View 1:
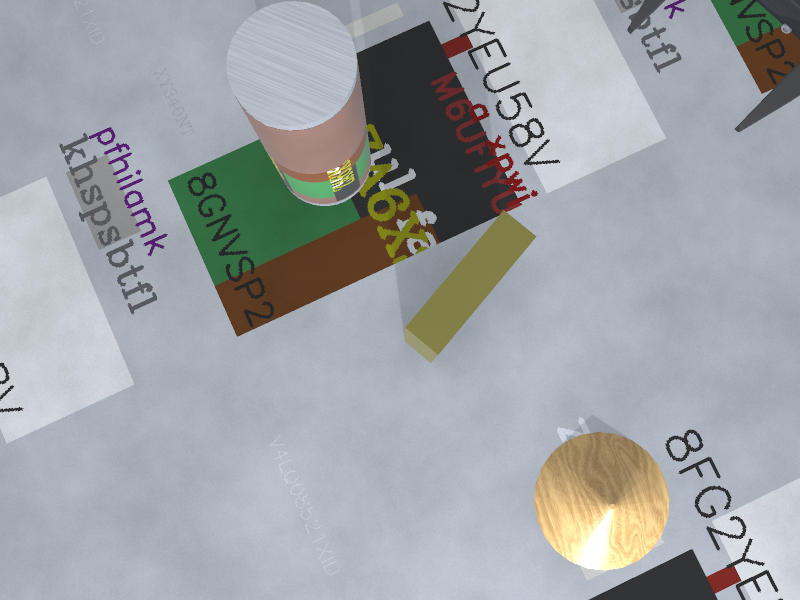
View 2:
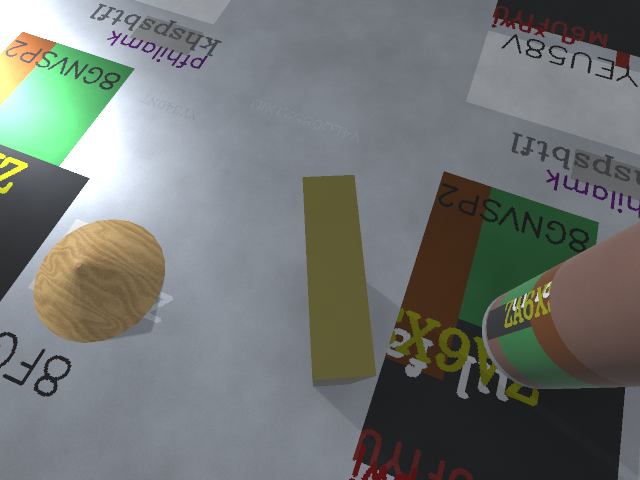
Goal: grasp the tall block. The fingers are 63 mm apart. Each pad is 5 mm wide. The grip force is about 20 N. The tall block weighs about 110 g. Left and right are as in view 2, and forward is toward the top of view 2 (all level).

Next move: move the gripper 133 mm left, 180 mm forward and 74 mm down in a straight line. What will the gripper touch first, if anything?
Nothing
